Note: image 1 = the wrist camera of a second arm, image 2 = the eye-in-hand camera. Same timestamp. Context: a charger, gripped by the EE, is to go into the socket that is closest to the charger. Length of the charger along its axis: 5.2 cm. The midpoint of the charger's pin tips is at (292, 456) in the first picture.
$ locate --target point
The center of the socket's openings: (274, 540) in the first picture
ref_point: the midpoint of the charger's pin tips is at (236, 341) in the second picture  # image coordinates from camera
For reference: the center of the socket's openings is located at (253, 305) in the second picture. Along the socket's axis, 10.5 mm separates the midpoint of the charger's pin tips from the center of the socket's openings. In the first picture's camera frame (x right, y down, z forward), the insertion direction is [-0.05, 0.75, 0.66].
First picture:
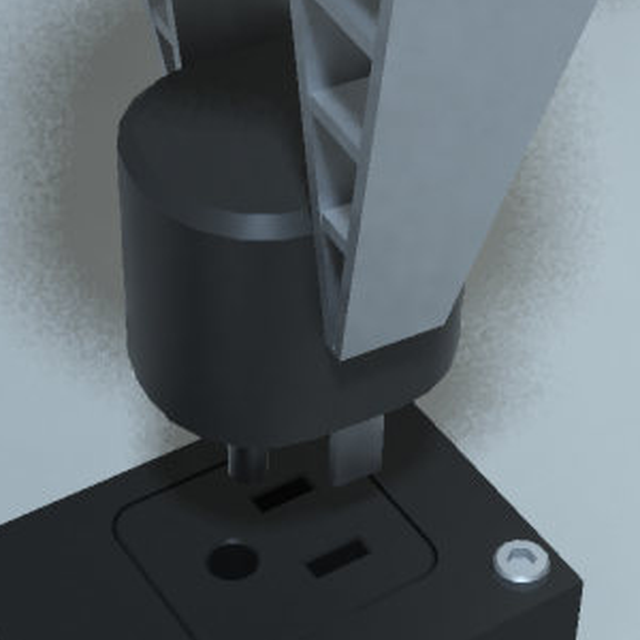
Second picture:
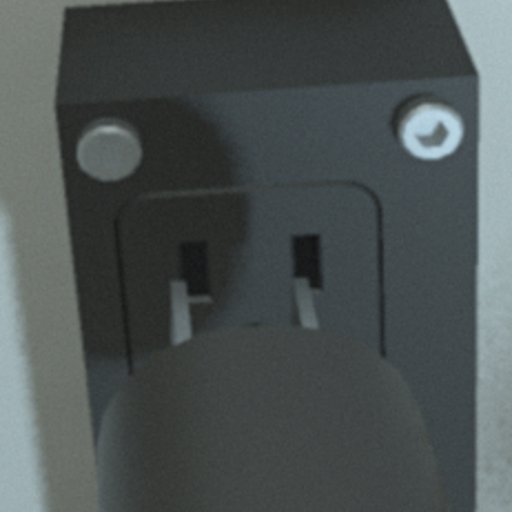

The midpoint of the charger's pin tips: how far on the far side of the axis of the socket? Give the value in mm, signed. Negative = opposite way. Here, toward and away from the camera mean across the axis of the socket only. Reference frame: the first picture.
4.1

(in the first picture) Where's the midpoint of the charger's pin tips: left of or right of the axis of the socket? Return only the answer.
right

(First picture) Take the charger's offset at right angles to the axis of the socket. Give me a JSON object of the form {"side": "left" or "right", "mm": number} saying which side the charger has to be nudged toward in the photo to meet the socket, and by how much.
{"side": "left", "mm": 2.3}

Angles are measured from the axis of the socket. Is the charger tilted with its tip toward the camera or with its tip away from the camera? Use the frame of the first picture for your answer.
It's tilted 2.0° with its tip away from the camera.

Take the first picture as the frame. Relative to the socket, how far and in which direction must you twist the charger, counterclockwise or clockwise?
Twist it 4.5° counterclockwise.

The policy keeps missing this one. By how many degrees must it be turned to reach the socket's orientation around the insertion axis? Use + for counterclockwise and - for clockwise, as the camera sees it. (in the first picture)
4.5°
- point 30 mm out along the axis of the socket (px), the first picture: (271, 359)
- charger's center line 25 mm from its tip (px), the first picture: (295, 304)
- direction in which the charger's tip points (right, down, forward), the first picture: [-0.07, 0.72, 0.69]
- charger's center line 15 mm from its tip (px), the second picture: (252, 448)
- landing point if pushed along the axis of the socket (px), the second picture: (230, 277)
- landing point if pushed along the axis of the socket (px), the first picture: (292, 515)

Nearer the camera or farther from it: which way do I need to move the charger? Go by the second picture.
Farther from it.

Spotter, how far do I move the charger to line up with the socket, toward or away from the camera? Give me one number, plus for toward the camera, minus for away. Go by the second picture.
-4.1 mm
